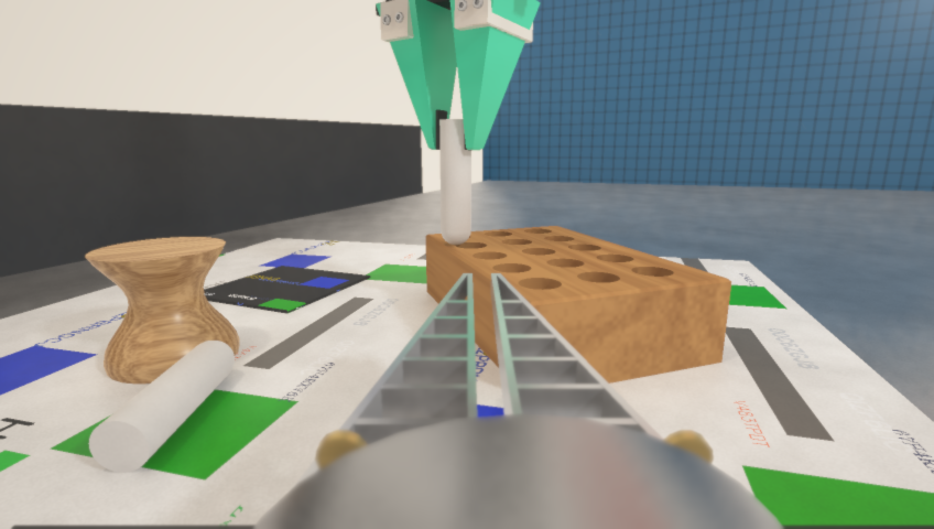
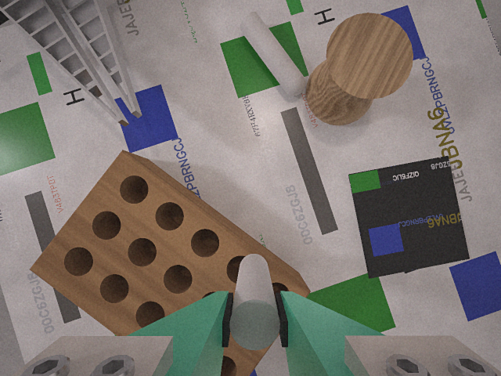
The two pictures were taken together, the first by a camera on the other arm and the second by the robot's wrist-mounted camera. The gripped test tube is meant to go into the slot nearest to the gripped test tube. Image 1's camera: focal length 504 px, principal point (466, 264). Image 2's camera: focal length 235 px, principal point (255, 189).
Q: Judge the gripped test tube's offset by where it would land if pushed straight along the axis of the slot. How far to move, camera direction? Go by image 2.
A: 3.7 mm away from the camera.
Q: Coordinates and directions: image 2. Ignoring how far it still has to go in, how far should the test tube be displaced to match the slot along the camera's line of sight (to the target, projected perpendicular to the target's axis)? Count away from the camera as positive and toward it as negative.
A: +3.7 mm
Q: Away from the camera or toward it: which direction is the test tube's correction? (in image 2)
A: Away from the camera.
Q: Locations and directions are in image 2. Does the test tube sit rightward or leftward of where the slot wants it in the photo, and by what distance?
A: Rightward, 7.4 mm
